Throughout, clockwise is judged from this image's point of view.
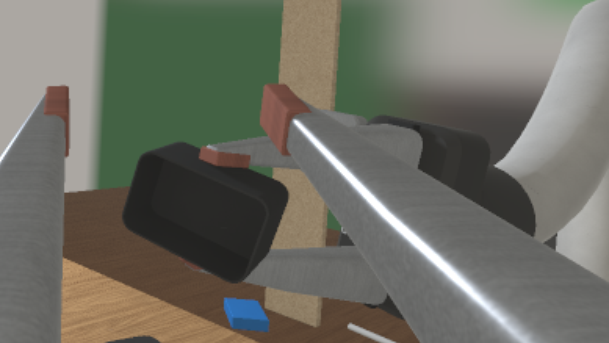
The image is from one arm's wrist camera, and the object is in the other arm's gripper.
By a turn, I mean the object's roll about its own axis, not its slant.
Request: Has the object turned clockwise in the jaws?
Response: yes
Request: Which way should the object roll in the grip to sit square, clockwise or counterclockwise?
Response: counterclockwise
